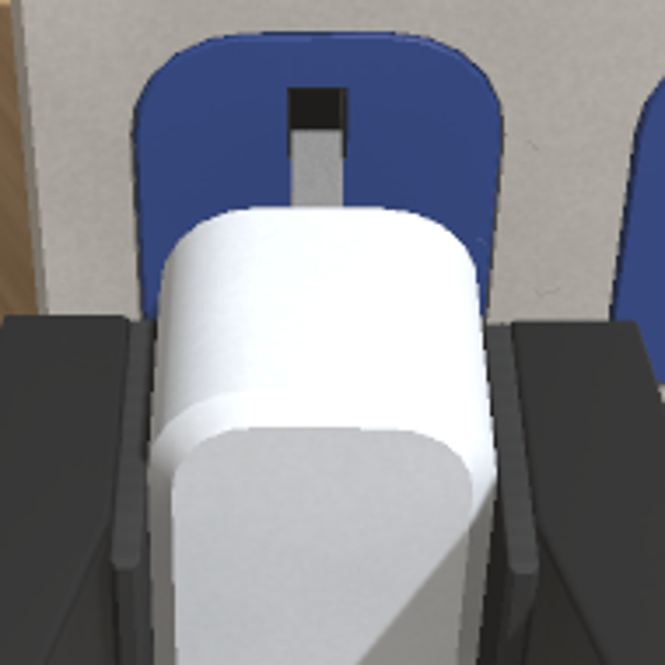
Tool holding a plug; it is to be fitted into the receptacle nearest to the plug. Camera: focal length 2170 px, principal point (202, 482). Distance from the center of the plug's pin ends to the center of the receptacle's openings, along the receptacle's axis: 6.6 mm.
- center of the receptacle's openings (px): (315, 228)
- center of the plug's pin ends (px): (312, 265)
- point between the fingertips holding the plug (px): (315, 429)
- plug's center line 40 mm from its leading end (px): (317, 593)
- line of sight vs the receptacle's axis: 37°
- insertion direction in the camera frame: [0.02, -0.69, 0.73]
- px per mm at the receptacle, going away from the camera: 9.0
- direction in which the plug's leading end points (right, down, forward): [0.03, -0.68, 0.74]
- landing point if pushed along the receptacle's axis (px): (311, 220)
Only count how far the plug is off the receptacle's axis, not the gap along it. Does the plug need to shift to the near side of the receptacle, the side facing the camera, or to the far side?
far
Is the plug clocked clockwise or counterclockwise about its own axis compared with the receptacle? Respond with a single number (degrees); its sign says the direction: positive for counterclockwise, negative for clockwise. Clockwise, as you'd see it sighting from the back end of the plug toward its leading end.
-1
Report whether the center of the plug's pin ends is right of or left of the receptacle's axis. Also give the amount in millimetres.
left, 0.3 mm
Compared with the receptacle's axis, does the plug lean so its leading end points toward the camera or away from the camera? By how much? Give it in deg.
away, 1°
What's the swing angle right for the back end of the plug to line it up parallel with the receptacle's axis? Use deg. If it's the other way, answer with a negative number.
0
